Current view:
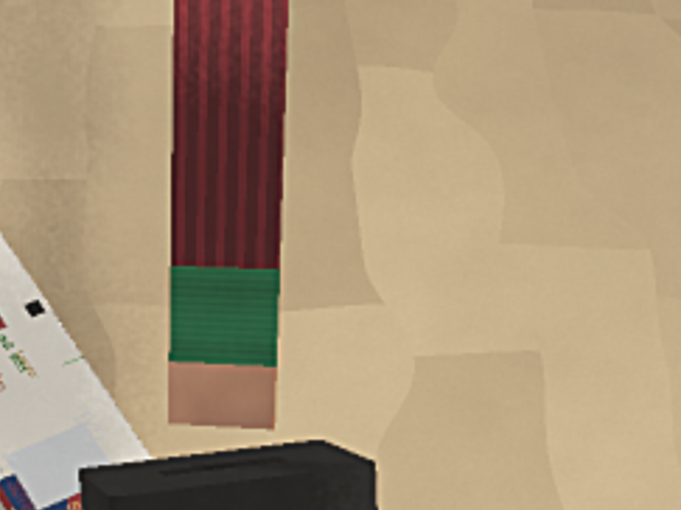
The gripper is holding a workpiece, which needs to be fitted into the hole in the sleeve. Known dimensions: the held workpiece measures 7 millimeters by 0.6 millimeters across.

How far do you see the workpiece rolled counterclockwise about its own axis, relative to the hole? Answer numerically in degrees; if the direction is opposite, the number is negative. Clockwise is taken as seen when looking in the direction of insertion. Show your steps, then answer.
Across its tip, its midline runs from (169, 423) to (274, 429)
Matched to the hole, that would run from (168, 427) to (272, 425)
So it's rolled about 29° clockwise
Answer: -29
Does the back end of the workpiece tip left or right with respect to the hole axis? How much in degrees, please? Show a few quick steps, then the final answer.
Tip at (221, 426)
20 mm back along its center line: (228, 99)
If it were straight, that would be at (197, 99)
The difference has a component of 30.9 px right
At about 16.34 px/mm, that's 30.9 / 16.34 = 1.9 mm
Its back end leans asin(1.9 / 20) = 5° that way, so its tip points left
Answer: 5° right
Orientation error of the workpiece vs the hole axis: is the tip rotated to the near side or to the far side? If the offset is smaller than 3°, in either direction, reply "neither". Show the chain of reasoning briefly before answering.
If it were straight, the workpiece would be seen about 81° from end-on
It's seen about 82° from end-on
Its back end leans 82 - 81 = 1° to the far side, so its tip points to the near side
Answer: neither
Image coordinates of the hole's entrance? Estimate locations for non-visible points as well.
(223, 466)
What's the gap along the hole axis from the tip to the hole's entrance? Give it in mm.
2.4 mm
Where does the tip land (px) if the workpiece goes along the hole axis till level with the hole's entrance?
(223, 462)
